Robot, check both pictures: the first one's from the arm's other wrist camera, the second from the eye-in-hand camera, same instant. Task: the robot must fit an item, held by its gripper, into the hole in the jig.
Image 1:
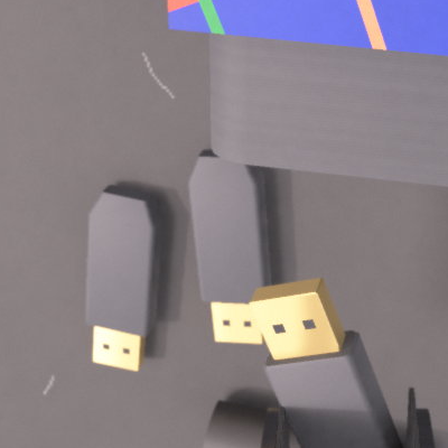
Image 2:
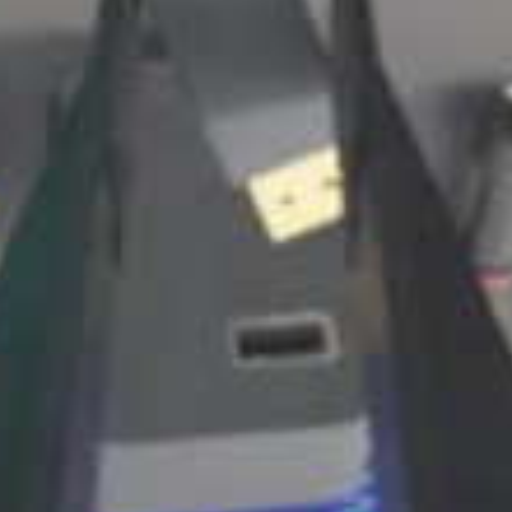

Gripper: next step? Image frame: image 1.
Swing the item's rear end 22 degrees to the left, pivoting on its tip. Roll it 5 degrees clockwise, as seen from its rear end. Shift the item 2 mm to the right and 1 mm nearer to the camera. Then guide it straight in.
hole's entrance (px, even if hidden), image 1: (305, 138)
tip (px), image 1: (285, 290)
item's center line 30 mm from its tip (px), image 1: (343, 427)
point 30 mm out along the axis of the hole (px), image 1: (297, 313)
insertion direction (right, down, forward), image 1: [0.07, -0.89, -0.46]
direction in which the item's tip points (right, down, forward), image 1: [-0.31, -0.84, -0.45]
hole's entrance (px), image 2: (281, 340)
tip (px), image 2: (316, 208)
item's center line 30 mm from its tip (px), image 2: (241, 36)
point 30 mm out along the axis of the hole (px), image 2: (302, 190)
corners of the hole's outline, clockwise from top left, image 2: (233, 326), (324, 319), (330, 353), (238, 361)
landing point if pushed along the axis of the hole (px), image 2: (297, 336)
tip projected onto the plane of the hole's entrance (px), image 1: (290, 136)

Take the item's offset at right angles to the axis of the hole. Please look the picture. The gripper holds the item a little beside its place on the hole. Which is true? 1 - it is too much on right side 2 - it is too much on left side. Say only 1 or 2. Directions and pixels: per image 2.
1

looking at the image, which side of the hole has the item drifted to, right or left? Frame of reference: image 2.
right
